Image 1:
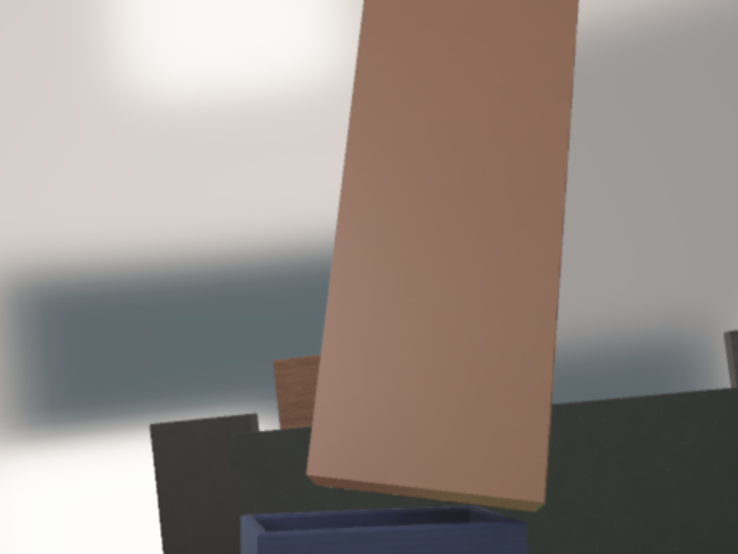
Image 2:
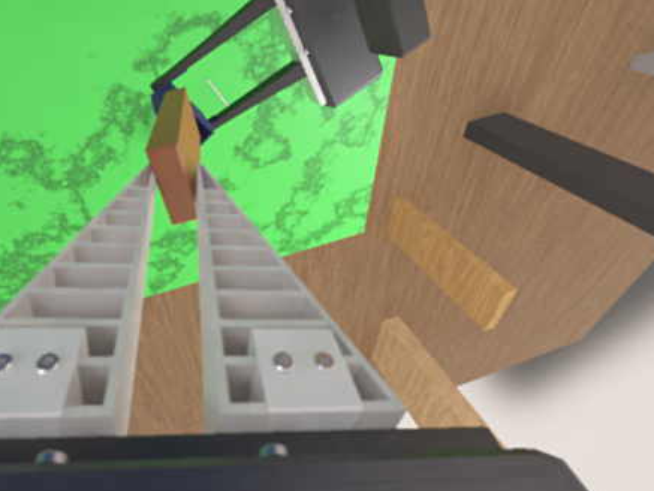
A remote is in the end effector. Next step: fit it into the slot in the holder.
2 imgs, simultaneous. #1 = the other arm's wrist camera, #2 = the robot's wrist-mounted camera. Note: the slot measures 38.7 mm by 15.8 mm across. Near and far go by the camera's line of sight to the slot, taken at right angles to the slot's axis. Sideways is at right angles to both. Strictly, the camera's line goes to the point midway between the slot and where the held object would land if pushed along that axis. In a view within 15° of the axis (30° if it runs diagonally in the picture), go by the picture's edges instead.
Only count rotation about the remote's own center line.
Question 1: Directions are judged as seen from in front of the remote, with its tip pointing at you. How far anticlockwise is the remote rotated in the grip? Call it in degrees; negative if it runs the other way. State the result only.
-19.0

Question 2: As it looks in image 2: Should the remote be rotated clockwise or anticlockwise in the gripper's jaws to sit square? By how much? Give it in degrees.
19.0° clockwise
